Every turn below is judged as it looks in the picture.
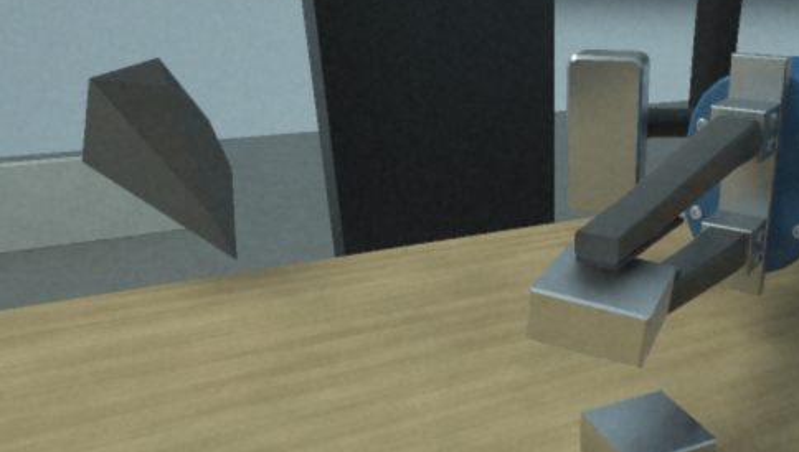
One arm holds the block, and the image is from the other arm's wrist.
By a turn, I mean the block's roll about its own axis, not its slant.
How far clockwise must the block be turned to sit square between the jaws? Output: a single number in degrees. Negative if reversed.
-6
